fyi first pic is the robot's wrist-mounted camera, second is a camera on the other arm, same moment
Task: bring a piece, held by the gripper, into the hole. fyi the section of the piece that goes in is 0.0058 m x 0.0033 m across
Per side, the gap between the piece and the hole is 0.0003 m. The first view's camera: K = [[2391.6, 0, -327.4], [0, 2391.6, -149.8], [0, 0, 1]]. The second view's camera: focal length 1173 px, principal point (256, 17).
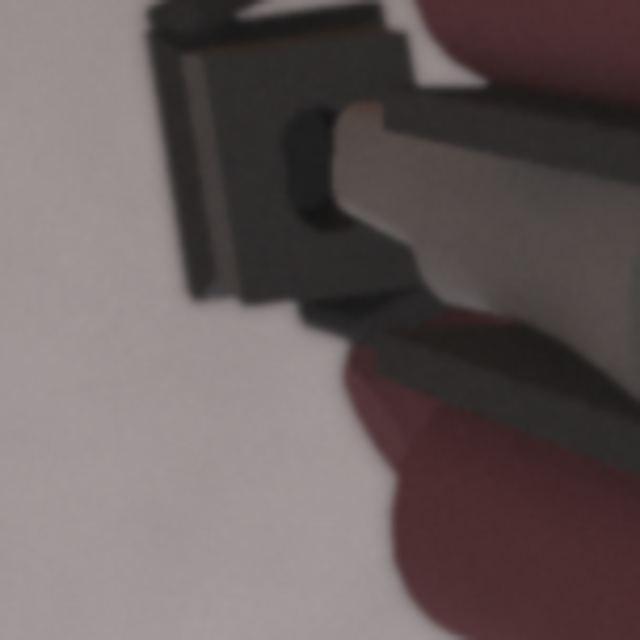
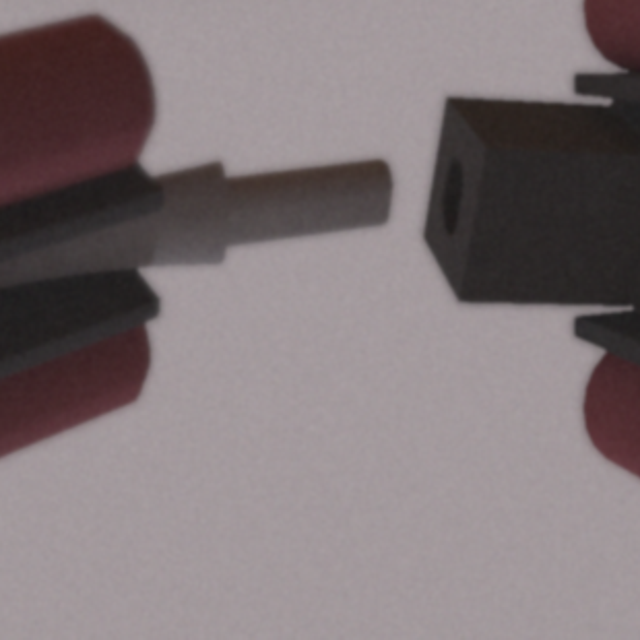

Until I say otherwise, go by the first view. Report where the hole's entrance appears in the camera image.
(326, 169)
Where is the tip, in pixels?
(365, 158)
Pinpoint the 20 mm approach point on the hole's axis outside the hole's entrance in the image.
(389, 199)
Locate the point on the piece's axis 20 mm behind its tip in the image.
(521, 227)
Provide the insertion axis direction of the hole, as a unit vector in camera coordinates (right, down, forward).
[0.13, 0.07, 0.99]
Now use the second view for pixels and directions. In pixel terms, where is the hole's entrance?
(451, 196)
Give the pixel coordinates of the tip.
(384, 191)
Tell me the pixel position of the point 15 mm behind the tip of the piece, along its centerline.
(197, 216)
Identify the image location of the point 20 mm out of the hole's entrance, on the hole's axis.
(203, 186)
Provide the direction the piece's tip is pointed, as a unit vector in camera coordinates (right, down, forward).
[0.96, -0.08, 0.27]
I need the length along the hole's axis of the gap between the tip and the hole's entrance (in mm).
6.0
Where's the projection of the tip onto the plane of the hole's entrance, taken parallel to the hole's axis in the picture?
(457, 194)
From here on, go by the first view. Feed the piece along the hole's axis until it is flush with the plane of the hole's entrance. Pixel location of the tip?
(347, 151)
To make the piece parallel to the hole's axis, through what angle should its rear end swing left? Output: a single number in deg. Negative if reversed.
9
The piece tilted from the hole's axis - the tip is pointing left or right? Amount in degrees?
9° left
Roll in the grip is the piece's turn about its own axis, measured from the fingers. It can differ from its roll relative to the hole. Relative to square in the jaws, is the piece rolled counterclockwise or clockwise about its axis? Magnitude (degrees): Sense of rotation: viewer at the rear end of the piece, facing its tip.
0°
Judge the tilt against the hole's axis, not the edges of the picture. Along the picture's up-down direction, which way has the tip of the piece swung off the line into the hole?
Upward
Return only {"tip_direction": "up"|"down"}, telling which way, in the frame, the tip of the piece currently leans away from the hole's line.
{"tip_direction": "up"}
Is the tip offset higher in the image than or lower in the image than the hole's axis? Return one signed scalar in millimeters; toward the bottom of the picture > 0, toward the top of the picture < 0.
-0.9
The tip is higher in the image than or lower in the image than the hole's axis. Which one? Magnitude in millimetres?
0.9 mm higher
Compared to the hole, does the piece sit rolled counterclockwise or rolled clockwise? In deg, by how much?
10° clockwise
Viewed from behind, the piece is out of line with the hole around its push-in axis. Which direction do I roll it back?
Counterclockwise
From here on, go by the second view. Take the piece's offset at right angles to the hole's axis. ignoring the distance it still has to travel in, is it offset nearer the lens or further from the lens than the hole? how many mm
nearer the lens, 1.4 mm
